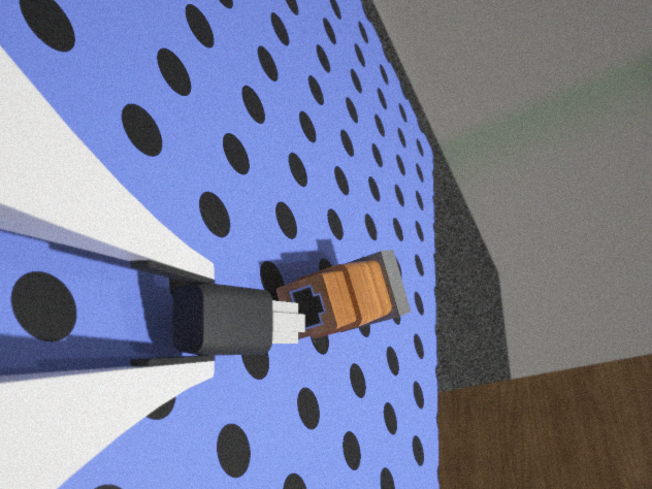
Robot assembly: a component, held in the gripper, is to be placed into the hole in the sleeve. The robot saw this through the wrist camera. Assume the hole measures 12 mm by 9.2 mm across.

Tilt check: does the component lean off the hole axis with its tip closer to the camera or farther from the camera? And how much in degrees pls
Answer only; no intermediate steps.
Closer, 5°
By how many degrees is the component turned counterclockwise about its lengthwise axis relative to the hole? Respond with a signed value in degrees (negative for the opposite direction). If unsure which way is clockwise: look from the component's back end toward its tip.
-13
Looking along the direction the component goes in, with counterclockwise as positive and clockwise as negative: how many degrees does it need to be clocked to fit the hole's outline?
13°
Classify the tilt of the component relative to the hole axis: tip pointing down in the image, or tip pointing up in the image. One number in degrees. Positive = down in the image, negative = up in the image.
11
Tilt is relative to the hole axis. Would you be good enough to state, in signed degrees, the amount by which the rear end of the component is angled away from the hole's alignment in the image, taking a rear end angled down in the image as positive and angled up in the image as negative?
-11°
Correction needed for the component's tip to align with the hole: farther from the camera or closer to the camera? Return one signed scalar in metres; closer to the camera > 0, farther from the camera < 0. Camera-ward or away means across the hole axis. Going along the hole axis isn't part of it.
-0.002
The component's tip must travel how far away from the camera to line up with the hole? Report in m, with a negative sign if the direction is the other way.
0.002
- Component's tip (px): (289,323)
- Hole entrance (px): (306,307)
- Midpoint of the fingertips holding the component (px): (207,320)
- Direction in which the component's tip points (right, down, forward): [0.62, 0.00, 0.79]
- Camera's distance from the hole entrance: 17.4 cm
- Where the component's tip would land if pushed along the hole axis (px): (314,315)
